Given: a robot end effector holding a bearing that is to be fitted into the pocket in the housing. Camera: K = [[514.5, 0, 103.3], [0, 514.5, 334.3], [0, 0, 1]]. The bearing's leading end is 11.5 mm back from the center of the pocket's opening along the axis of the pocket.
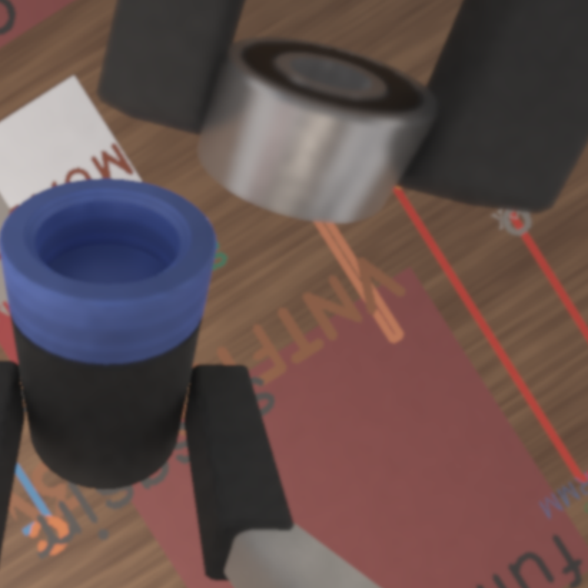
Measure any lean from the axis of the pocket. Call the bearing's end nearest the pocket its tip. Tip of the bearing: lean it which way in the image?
Right
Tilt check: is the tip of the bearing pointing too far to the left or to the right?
left
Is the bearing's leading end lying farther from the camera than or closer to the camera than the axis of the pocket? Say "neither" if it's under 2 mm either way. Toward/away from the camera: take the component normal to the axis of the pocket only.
closer
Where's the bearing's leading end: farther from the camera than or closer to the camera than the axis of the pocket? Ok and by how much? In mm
closer, 4.5 mm
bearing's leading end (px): [290, 167]
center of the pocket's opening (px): [107, 230]
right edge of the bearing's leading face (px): [383, 188]
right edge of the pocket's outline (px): [181, 239]
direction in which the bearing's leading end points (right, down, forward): [-0.13, 0.69, 0.71]
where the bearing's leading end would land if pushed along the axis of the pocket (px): [259, 274]
